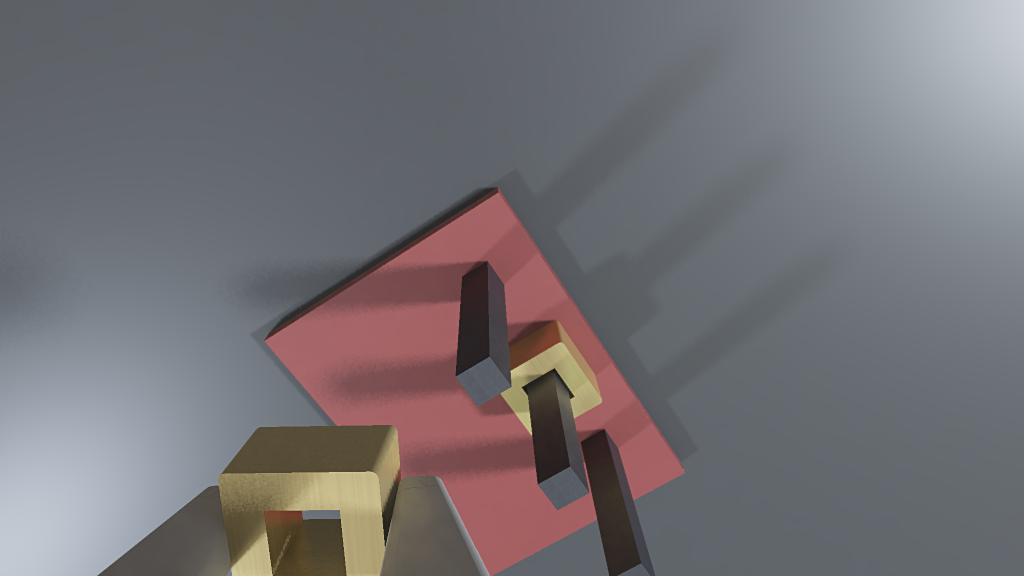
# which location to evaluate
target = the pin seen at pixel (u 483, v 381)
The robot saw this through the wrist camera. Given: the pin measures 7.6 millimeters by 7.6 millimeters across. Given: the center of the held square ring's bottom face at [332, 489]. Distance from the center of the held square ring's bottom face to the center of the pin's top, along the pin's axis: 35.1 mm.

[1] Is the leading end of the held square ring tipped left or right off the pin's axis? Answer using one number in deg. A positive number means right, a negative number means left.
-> 5
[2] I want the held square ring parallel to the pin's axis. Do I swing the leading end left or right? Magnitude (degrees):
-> 5° left
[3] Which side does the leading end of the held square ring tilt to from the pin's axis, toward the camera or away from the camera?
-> Away
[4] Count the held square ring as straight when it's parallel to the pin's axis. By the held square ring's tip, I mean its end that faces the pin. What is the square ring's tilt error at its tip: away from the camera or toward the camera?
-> The tip is off by 5° away from the camera.
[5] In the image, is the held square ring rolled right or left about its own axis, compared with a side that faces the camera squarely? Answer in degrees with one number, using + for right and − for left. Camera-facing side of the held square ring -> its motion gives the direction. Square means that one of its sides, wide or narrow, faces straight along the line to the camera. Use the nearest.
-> -29
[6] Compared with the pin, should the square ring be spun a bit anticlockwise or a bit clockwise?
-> anticlockwise
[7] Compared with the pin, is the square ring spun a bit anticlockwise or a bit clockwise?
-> clockwise
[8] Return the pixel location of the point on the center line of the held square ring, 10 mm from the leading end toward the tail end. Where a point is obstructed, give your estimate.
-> [312, 529]
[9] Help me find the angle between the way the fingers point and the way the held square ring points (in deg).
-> 4
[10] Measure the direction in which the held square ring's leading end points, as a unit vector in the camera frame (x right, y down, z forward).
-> [0.03, -0.27, 0.96]
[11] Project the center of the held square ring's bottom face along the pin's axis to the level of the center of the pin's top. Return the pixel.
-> [366, 372]
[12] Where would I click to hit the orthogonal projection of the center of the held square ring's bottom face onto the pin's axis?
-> [484, 499]
